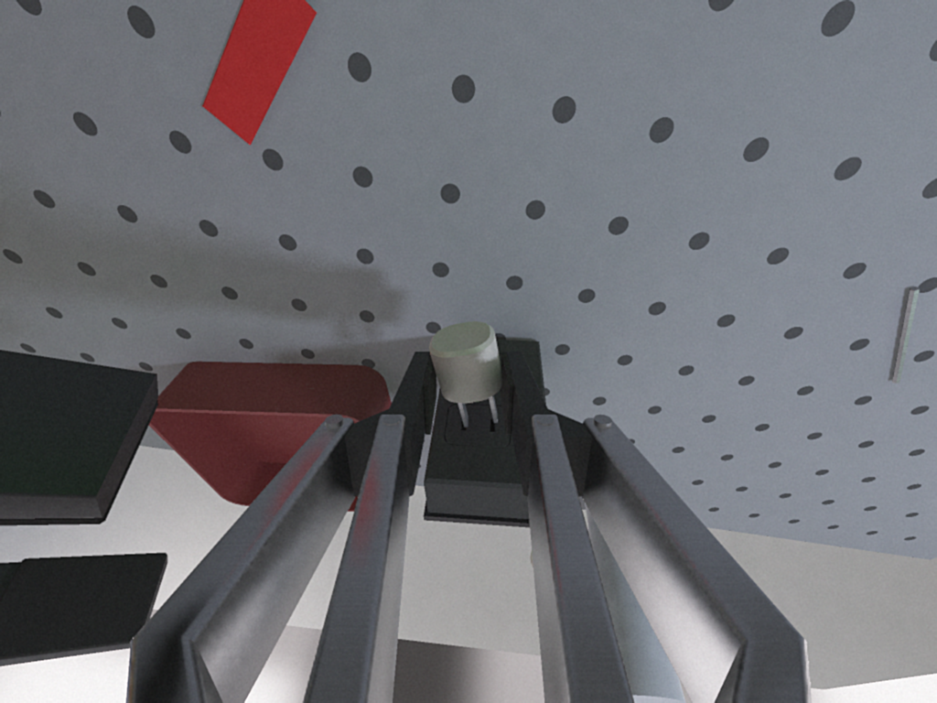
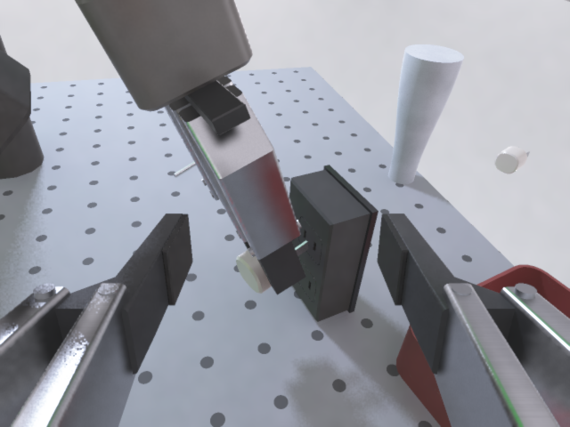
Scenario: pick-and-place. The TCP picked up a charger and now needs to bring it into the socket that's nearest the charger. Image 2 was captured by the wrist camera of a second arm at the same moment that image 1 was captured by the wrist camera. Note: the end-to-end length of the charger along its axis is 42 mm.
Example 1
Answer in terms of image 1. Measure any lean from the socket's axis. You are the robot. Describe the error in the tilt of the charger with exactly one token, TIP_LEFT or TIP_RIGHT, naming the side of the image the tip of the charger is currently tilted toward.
TIP_RIGHT

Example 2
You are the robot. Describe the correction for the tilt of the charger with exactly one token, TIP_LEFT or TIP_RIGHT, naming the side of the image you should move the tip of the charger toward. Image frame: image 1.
TIP_LEFT

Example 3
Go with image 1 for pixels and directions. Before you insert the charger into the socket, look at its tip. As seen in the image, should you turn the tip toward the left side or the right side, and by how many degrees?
The left side, 12 degrees

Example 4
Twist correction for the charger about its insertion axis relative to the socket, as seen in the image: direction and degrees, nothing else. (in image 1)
clockwise 4°

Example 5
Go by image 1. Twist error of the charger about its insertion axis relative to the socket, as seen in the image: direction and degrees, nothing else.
counterclockwise 4°

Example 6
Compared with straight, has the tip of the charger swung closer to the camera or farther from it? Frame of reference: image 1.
closer

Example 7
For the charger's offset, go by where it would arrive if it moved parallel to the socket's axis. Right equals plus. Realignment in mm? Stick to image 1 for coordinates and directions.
-1.3 mm

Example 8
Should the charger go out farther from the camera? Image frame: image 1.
Yes

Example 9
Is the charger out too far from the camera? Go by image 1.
No

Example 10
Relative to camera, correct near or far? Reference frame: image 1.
Far
